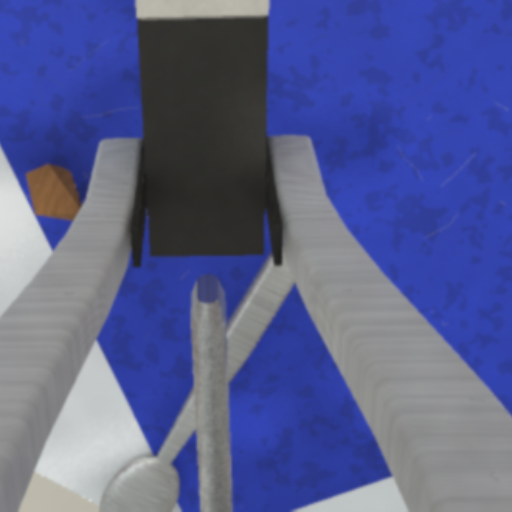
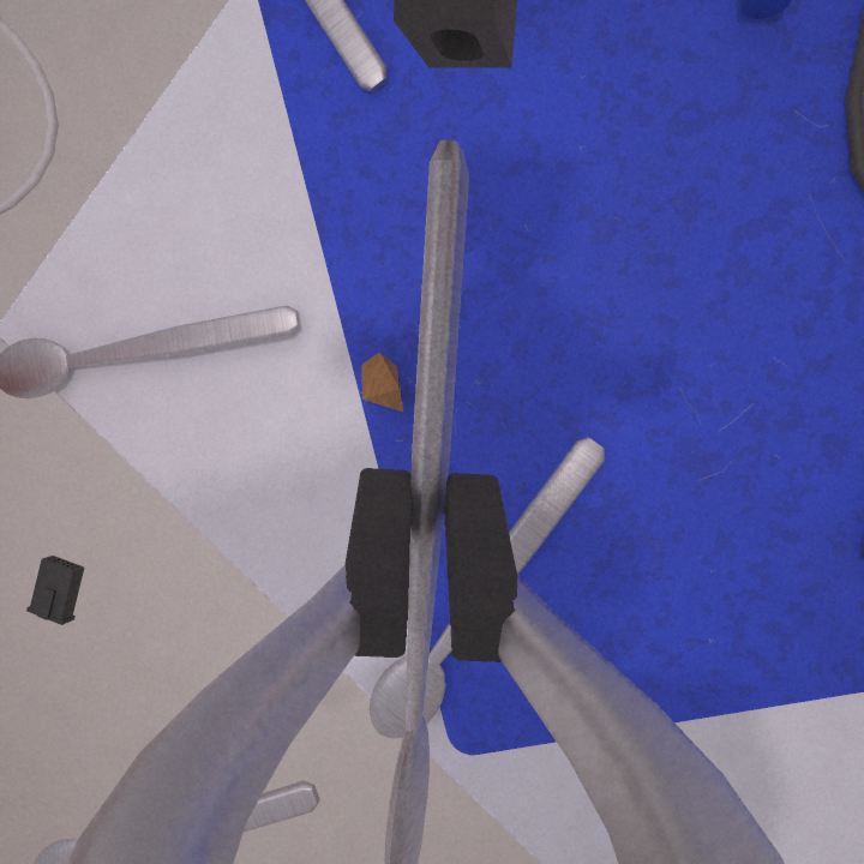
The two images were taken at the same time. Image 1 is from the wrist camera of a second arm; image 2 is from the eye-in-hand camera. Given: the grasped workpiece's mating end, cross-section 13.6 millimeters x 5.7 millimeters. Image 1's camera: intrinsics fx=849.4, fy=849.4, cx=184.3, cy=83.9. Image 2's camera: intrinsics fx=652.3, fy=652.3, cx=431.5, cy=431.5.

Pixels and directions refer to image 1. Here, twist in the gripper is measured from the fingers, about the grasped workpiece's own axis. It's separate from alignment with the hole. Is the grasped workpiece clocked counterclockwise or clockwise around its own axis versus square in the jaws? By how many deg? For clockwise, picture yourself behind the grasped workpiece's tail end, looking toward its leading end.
counterclockwise, 15°

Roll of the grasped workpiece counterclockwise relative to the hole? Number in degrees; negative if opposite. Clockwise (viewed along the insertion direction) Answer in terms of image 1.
0

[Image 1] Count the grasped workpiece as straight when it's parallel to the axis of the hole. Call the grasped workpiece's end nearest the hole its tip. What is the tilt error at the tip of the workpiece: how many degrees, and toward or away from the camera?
5° away from the camera

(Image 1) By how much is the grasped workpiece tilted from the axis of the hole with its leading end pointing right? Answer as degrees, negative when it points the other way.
-1

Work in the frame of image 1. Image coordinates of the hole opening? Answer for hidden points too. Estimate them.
[206, 207]

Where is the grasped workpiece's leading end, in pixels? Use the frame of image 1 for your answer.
[207, 288]

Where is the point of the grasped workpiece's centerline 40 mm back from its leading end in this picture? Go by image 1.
[215, 475]

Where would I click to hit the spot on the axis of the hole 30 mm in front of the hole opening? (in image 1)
[208, 353]

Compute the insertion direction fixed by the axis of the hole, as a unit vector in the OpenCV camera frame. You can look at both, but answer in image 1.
[-0.03, -0.89, -0.45]

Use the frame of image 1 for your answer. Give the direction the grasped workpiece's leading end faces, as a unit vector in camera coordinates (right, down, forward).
[-0.05, -0.93, -0.36]

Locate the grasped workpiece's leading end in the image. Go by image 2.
[451, 146]

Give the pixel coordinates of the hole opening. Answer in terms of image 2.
[457, 46]

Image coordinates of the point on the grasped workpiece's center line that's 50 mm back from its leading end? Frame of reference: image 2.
[433, 421]

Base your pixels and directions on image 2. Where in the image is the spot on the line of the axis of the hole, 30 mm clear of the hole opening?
[446, 226]

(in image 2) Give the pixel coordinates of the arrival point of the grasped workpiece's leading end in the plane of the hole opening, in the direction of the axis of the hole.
[458, 46]

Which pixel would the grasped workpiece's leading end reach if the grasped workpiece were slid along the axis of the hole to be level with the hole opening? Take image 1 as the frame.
[206, 206]

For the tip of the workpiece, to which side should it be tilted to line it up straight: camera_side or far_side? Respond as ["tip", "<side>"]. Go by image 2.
["tip", "camera_side"]
